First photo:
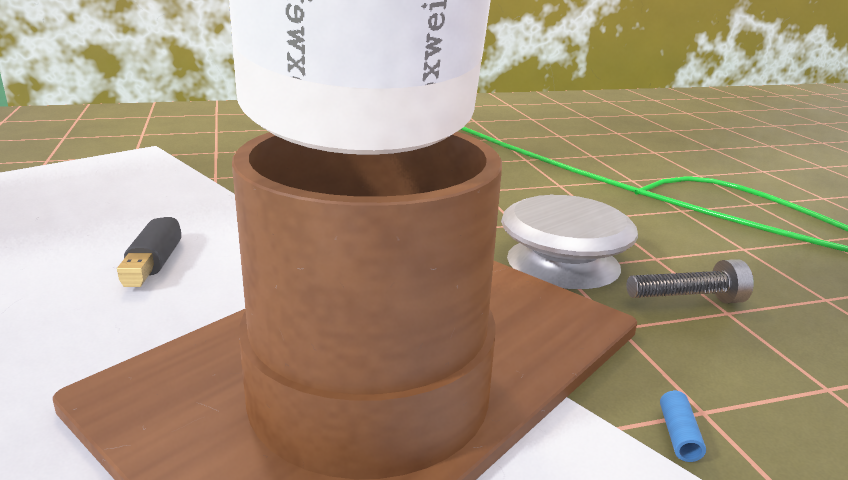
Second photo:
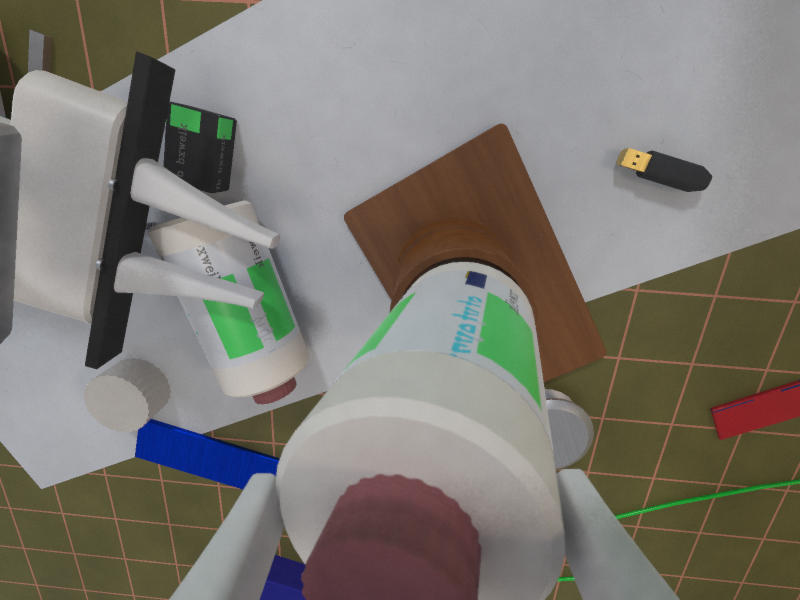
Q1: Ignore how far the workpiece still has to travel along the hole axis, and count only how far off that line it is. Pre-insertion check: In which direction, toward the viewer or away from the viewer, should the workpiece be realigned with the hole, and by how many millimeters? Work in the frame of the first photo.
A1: Away from the viewer, 0.6 mm

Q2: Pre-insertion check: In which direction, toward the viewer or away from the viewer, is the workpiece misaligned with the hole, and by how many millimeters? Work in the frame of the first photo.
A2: Toward the viewer, 0.6 mm

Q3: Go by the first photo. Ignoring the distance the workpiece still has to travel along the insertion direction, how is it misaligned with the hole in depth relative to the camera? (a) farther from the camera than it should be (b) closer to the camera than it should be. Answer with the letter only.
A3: b

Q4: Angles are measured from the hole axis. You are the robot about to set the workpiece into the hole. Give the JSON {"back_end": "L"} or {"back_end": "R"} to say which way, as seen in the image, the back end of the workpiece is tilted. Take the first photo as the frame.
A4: {"back_end": "R"}

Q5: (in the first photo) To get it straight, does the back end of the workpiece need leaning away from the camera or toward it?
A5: Away from the camera

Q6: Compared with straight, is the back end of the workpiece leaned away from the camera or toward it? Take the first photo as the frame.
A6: Toward the camera

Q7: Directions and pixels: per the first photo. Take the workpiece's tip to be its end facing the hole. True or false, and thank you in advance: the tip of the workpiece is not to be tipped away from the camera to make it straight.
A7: True

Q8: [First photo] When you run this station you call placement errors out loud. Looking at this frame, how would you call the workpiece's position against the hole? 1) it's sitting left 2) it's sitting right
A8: 1

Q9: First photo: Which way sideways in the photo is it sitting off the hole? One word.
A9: left
